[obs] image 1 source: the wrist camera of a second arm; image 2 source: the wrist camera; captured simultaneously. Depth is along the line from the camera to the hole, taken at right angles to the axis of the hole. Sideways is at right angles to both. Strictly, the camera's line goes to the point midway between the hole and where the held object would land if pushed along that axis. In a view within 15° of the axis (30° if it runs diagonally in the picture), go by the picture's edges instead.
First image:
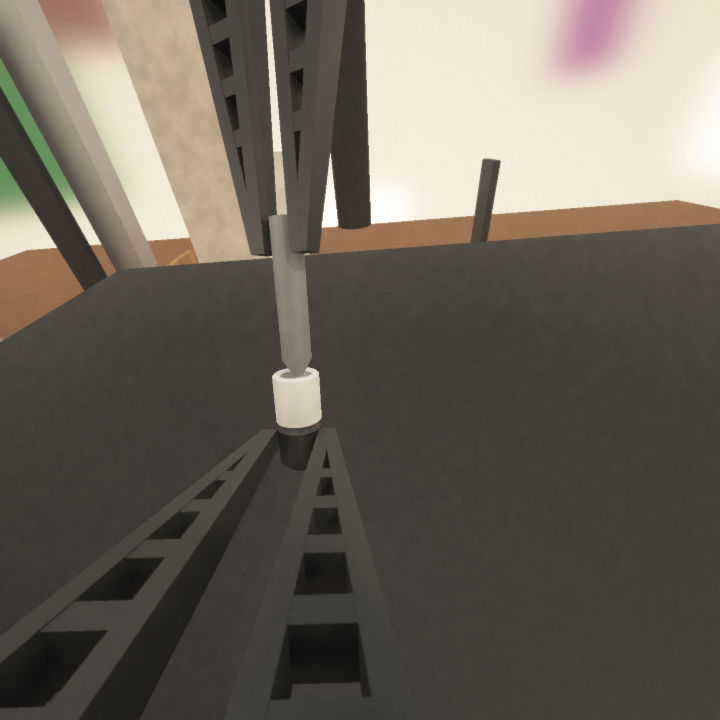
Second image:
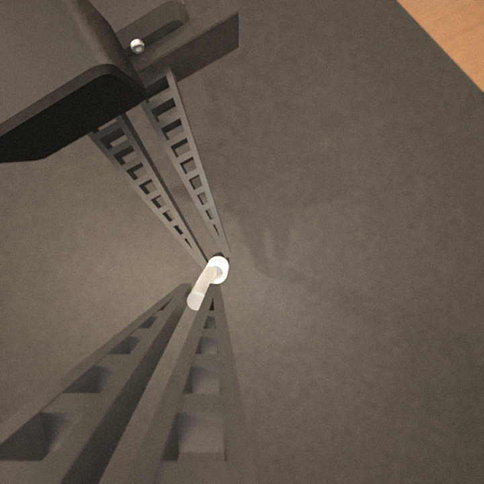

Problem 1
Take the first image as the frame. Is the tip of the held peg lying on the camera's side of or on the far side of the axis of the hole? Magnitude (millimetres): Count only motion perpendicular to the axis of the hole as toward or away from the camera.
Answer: 2.4 mm to the camera's side

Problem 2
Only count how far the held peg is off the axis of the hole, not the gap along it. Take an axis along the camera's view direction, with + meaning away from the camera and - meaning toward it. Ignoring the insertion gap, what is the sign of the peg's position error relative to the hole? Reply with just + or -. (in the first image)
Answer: -

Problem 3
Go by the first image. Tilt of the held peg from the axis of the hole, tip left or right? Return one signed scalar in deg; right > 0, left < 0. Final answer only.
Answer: 0
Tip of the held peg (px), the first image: (298, 375)
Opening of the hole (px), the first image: (295, 373)
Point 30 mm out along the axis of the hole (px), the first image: (284, 238)
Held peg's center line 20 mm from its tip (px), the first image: (290, 286)
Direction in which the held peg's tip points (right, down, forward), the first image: [0.03, 0.97, 0.26]
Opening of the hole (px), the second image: (215, 273)
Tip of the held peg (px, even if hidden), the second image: (211, 270)
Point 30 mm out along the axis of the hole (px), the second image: (204, 300)
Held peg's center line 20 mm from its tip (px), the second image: (204, 285)
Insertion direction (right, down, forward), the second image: [0.00, -0.18, 0.98]
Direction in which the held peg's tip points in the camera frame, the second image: [0.00, -0.17, 0.98]
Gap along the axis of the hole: 0.2 mm
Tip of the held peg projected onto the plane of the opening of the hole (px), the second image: (211, 270)
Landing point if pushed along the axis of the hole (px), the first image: (298, 375)
